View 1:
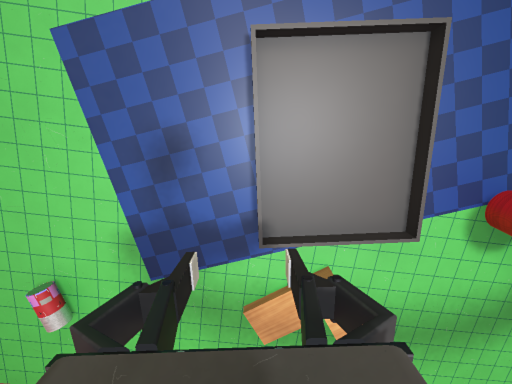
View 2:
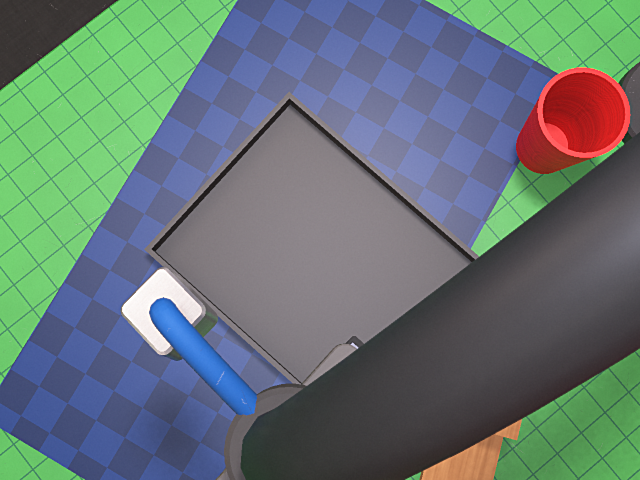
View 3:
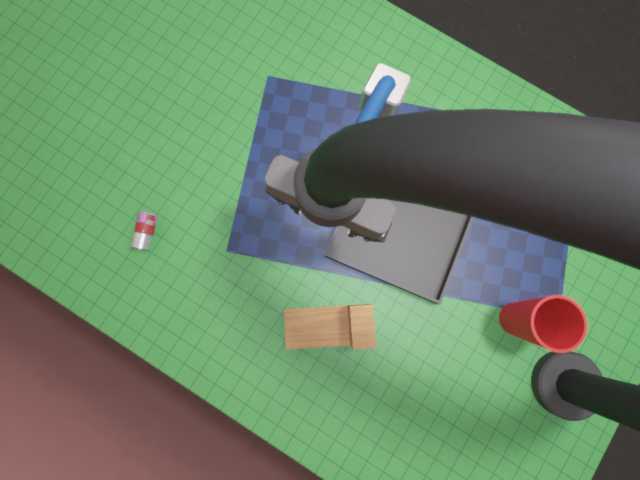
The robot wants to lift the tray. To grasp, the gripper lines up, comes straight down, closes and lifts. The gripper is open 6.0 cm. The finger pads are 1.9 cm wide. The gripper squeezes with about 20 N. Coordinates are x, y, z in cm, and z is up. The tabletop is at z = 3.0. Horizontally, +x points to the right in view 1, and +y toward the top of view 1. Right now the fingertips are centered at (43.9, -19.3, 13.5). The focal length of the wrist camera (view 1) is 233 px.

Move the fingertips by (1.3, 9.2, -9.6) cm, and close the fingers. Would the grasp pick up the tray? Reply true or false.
true

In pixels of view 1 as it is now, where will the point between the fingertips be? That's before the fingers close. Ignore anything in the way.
(257, 127)

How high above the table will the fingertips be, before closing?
0.9 cm
